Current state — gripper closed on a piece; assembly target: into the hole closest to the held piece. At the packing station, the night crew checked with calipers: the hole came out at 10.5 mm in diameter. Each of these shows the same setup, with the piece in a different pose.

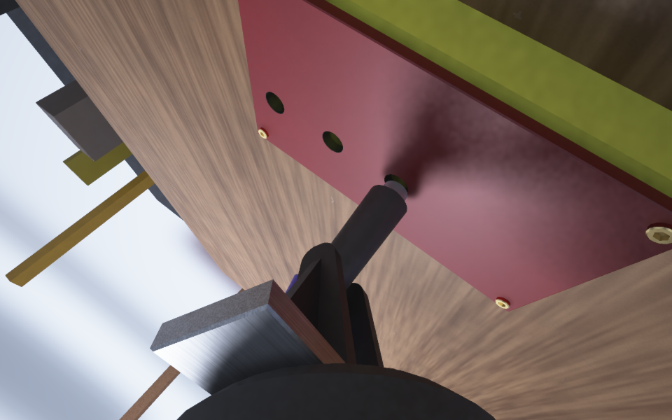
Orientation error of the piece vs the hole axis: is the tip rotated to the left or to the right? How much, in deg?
left, 2.0°
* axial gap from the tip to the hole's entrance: 0.9 mm

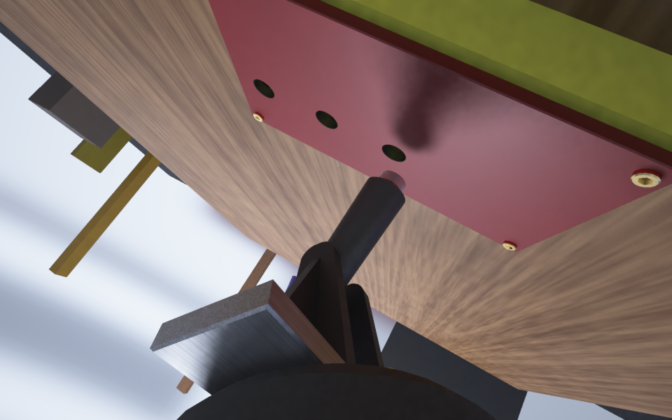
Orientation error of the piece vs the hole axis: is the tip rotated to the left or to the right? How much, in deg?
right, 3.9°
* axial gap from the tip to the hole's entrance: 12.2 mm

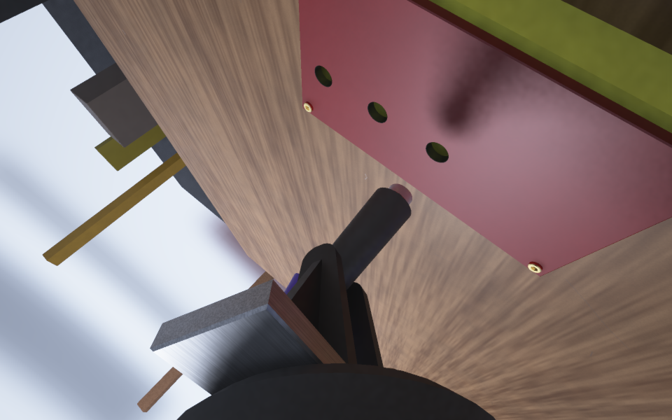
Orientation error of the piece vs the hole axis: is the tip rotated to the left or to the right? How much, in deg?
left, 1.0°
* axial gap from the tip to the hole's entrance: 26.1 mm

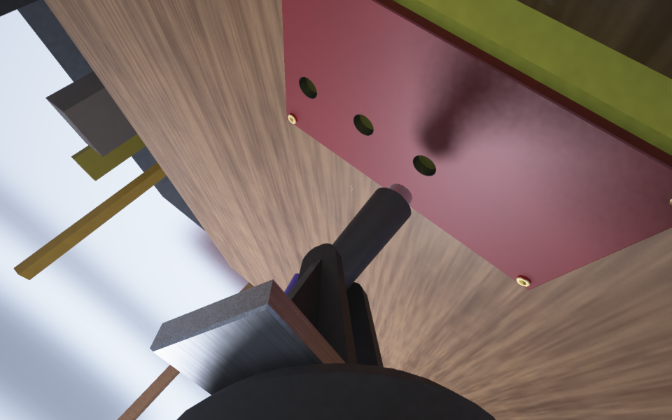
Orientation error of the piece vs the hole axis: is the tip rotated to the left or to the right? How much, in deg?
0.0°
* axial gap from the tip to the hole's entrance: 17.5 mm

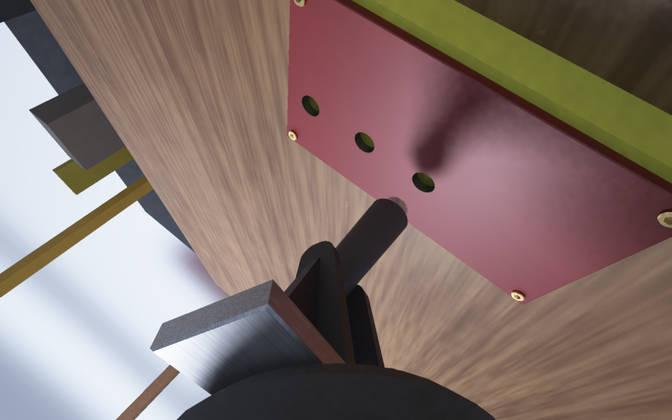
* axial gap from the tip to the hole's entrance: 16.4 mm

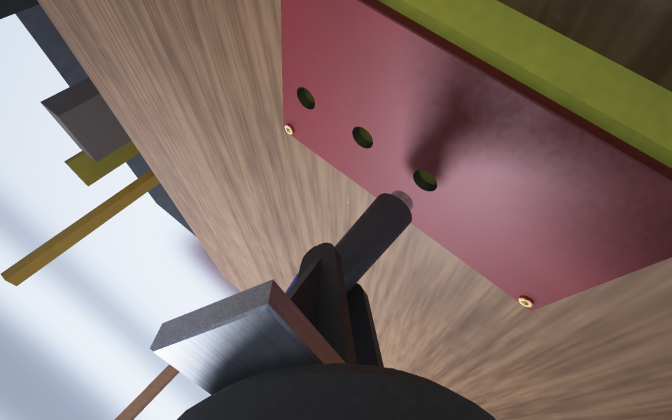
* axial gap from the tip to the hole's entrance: 10.5 mm

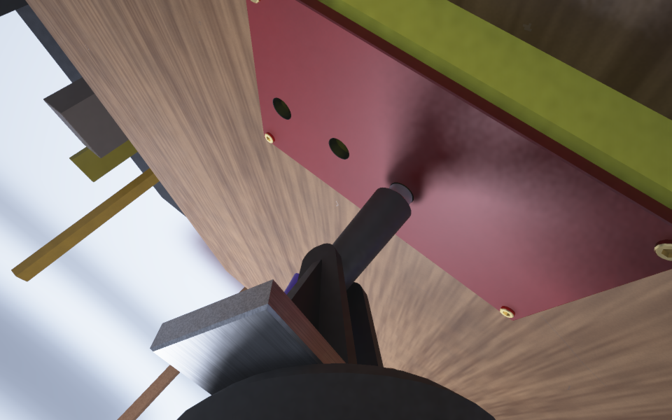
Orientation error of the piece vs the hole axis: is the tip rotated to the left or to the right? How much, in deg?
0.0°
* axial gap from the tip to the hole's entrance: 0.2 mm

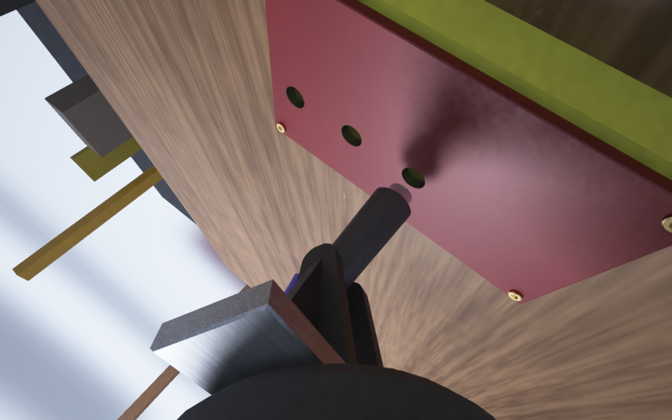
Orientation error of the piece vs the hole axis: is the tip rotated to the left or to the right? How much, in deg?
left, 0.4°
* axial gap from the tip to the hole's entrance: 9.1 mm
